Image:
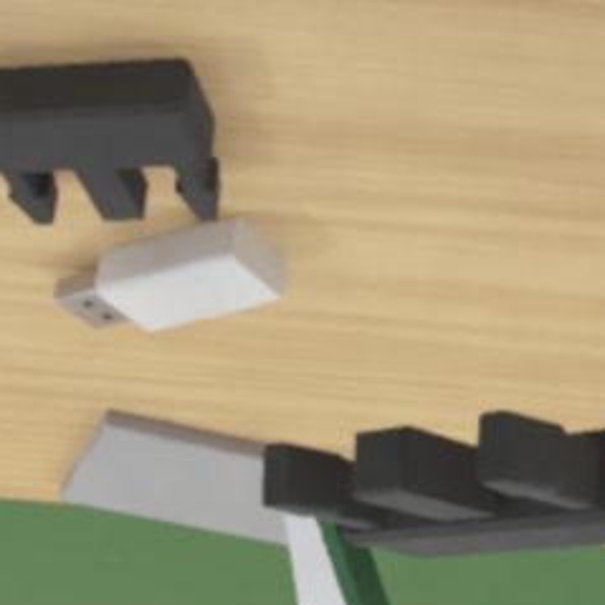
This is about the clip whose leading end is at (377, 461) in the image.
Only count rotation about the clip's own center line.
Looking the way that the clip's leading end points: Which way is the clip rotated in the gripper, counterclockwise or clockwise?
Counterclockwise

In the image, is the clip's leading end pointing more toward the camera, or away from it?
Toward
